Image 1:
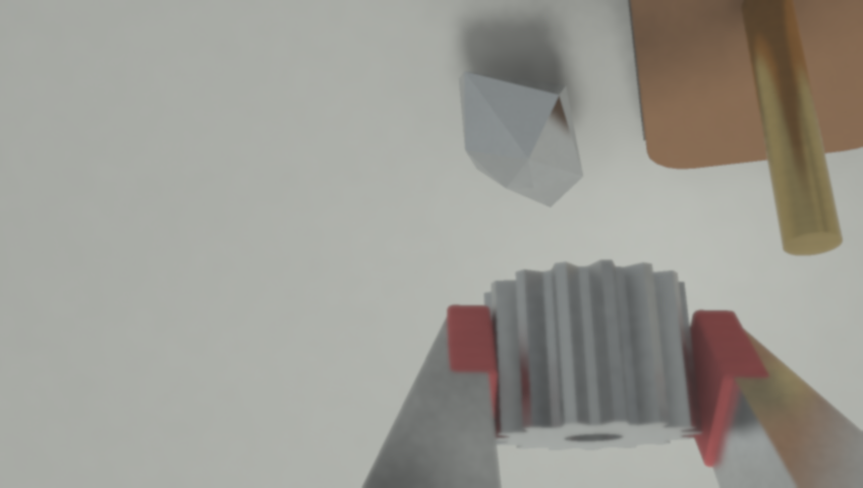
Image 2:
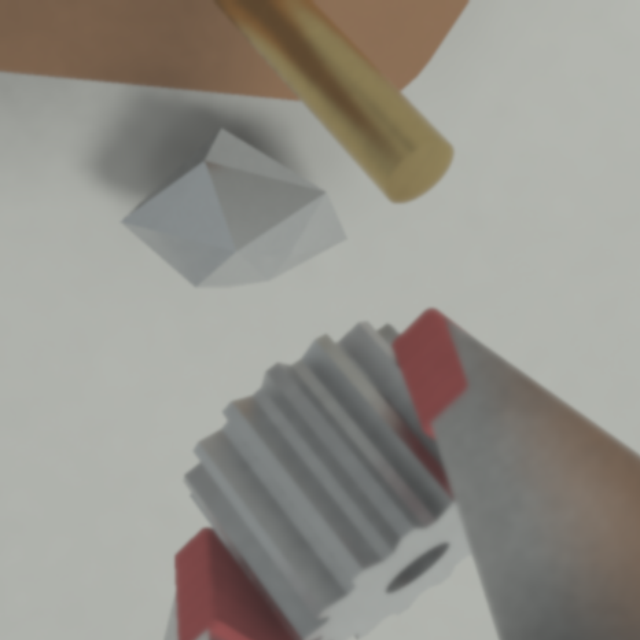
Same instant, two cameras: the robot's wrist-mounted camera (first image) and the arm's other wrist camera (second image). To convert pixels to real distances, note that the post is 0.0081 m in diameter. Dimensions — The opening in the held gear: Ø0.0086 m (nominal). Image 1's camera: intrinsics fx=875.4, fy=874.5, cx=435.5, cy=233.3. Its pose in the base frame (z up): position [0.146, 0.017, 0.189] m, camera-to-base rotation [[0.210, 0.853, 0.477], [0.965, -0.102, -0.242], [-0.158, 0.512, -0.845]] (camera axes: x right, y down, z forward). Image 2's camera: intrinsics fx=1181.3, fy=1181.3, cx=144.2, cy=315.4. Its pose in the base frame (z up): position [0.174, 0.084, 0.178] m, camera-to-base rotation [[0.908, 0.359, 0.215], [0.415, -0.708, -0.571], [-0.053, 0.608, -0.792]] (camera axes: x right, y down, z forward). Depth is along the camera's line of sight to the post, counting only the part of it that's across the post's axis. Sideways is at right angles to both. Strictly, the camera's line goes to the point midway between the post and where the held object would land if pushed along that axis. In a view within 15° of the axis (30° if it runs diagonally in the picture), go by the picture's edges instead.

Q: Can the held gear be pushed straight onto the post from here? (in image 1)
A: Not yet. Swing the held gear's tail end 5° closer to the camera, pivoting on its leading end. Shift the held gear 33.6 mm right and 1.7 mm closer to the camera. Then push it straight on.

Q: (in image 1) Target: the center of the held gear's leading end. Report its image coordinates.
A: x=582, y=291

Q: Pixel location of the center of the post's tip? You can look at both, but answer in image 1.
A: x=812, y=244

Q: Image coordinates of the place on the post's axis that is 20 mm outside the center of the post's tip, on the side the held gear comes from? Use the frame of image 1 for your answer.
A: x=838, y=379

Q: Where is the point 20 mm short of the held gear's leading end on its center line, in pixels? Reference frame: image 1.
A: x=592, y=422

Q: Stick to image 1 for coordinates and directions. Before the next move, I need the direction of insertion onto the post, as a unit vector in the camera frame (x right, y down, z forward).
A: [0.01, -0.90, 0.43]

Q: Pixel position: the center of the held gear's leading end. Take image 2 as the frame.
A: x=293, y=414

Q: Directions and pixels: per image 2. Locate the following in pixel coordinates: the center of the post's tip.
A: x=419, y=172

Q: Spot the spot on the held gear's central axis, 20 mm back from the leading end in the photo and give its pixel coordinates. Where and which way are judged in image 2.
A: x=404, y=551

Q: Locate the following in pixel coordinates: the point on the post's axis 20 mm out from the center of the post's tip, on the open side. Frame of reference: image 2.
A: x=550, y=314

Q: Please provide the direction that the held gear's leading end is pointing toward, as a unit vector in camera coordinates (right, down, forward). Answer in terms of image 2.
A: [-0.53, -0.70, 0.48]

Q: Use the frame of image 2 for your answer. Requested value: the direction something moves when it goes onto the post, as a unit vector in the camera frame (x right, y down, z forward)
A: [-0.47, -0.70, 0.53]

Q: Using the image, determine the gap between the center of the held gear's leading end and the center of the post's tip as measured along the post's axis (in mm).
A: 3.0 mm

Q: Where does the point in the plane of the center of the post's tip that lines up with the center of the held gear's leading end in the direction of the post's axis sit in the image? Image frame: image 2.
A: x=279, y=395

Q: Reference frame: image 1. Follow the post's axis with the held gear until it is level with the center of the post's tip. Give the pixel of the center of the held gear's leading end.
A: x=581, y=273

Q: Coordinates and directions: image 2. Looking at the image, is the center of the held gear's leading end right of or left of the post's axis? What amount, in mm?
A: Left, 26.5 mm

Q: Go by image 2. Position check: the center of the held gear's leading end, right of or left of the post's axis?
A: Left
